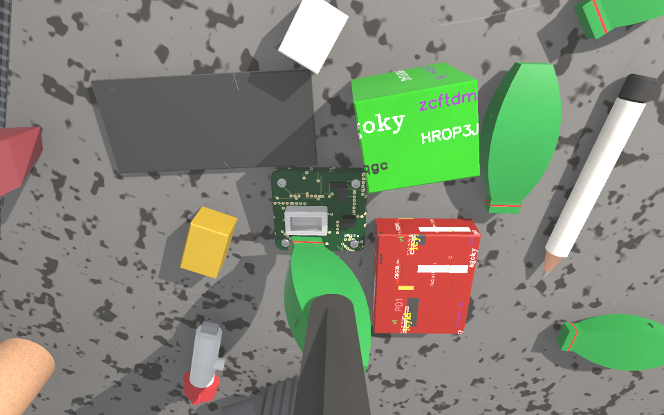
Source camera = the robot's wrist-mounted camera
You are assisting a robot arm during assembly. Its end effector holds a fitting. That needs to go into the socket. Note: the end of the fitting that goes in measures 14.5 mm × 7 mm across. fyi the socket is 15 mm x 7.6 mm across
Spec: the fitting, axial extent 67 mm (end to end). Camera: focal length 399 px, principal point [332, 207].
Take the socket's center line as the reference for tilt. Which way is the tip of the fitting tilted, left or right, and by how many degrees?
Left, 19 degrees

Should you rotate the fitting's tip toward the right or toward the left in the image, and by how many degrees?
Toward the right, 19°

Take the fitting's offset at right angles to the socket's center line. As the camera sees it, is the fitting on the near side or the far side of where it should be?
the far side

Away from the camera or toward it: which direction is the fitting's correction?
Toward the camera.

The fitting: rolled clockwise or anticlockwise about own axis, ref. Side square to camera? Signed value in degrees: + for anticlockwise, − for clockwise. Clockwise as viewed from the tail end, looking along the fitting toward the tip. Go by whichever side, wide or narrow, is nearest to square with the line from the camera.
-28

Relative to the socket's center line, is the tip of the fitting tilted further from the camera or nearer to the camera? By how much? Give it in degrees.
8 deg nearer

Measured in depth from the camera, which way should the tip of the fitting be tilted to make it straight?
Away from the camera

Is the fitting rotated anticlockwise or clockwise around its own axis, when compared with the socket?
Clockwise

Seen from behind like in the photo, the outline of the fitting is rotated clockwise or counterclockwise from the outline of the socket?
clockwise

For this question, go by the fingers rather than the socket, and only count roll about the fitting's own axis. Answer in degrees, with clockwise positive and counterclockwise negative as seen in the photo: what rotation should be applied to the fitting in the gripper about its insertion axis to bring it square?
-14°

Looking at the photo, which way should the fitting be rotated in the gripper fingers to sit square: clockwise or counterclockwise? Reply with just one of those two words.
counterclockwise
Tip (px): [304, 242]
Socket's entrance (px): [305, 224]
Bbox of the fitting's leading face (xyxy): [288, 236, 320, 248]
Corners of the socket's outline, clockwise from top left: [290, 217], [321, 217], [321, 231], [290, 230]
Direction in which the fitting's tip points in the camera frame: [-0.27, -0.58, 0.77]

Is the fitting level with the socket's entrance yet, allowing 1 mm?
No
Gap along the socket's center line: 10.2 mm
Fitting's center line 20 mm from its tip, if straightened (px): [300, 267]
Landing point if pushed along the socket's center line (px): [306, 231]
